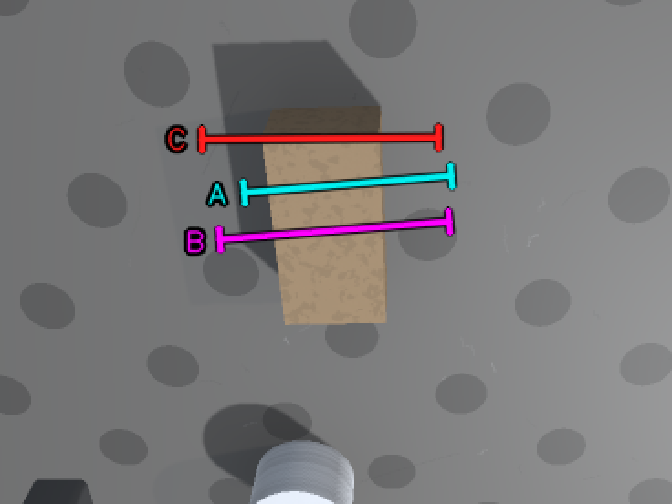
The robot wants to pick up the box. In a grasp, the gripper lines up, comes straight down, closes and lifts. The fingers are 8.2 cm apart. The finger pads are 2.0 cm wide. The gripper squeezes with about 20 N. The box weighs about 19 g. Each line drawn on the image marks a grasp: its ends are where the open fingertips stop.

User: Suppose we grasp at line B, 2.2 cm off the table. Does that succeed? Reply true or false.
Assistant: true
